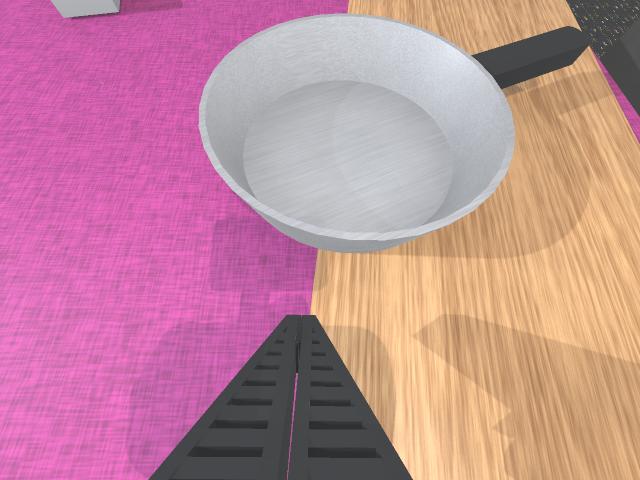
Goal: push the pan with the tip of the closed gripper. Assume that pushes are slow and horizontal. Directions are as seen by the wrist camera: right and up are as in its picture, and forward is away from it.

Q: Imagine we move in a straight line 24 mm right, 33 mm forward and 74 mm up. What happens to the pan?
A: It slides along with almost no turn.

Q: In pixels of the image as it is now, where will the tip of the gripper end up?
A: (353, 161)

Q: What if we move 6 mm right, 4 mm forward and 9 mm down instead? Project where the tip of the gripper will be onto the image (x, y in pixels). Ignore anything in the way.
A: (317, 348)

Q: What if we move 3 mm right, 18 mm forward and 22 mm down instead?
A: (310, 363)
